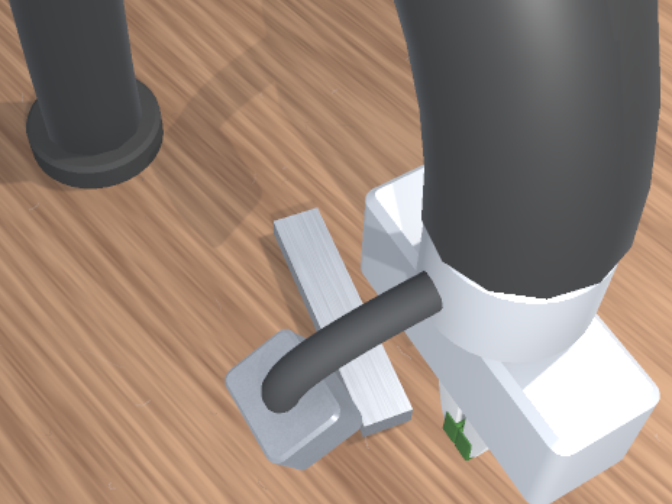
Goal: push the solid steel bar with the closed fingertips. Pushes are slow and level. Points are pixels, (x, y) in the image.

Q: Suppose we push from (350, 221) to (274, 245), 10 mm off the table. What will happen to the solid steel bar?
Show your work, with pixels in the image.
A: In the image, it goes mostly left.
The center of mass is at (339, 316).
The push's line passes above the center of mass.
Pushing left, above the center of mass, turns it counterclockwise.
Answer: It slides, and turns counterclockwise by about 25° (seen from above).
